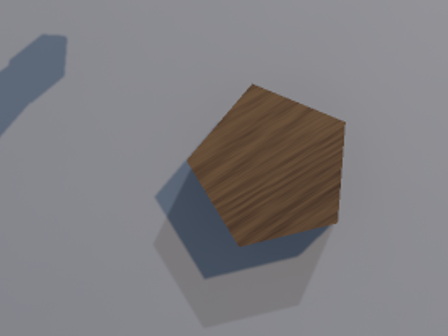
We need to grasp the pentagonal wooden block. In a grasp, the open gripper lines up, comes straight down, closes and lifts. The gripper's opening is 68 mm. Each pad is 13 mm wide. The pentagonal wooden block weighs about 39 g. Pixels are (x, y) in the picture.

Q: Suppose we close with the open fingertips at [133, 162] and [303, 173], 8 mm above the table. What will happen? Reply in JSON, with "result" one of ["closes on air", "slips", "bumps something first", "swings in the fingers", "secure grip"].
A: {"result": "bumps something first"}
